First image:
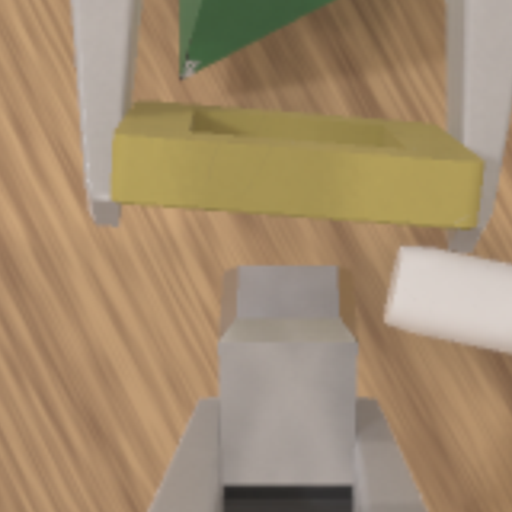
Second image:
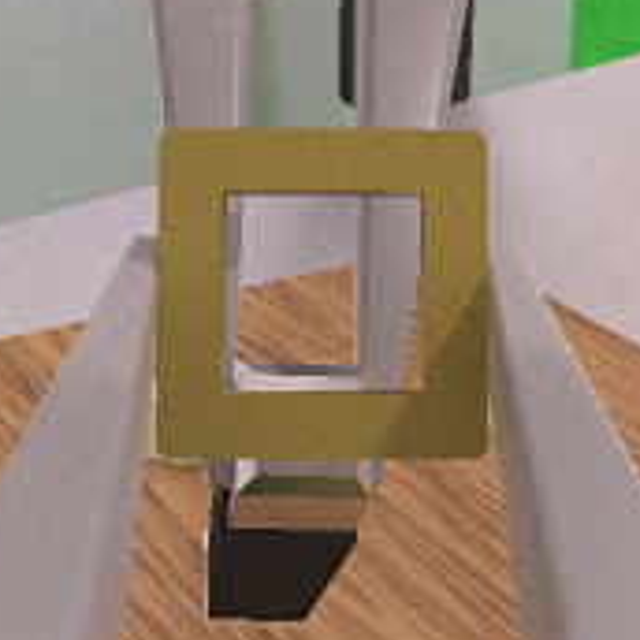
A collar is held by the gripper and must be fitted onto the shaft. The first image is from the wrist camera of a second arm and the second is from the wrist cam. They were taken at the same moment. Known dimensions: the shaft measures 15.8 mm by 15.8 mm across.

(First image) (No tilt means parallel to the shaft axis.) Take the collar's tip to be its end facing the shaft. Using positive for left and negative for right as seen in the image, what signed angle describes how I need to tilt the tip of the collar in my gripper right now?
-5°
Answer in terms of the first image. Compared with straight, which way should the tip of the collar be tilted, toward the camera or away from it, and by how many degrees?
Away from the camera, 19°
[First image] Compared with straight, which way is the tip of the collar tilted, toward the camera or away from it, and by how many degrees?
Toward the camera, 19°
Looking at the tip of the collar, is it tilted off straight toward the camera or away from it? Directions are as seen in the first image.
Toward
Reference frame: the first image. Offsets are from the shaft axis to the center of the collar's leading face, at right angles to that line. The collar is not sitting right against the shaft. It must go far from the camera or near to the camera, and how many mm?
Far from the camera, by 10.0 mm.
